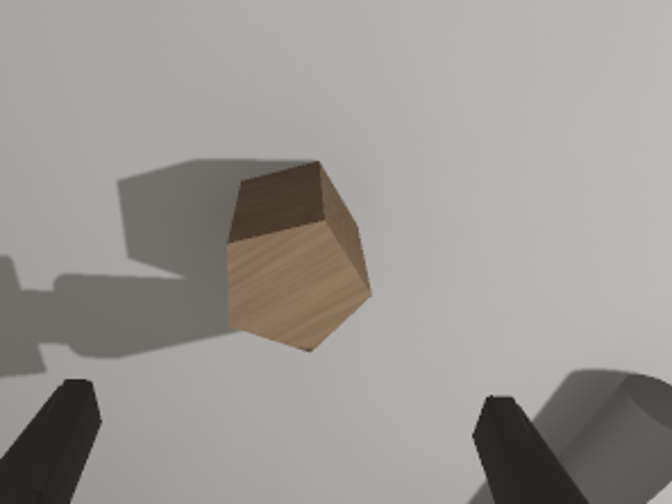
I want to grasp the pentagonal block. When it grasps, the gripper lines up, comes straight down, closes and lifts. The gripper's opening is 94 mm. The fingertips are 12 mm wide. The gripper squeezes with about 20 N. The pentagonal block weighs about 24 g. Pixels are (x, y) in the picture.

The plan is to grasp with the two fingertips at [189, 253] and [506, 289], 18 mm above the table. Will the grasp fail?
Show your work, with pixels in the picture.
Way in: clear.
The fingers overlap it by 24 mm from their tips.
Width at the pads: 35 mm
Once gripped, the pads press on it about 5° from head-on.
Weight: about 24 g
Center of mass: [293, 252], 5 mm horizontally from the middle of where it's gripped
The pads can hold that.
Answer: No
